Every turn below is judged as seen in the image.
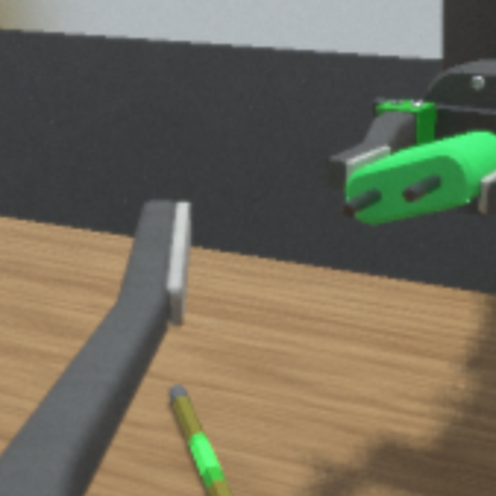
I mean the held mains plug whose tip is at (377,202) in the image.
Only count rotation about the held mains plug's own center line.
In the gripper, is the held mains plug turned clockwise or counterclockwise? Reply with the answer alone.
counterclockwise
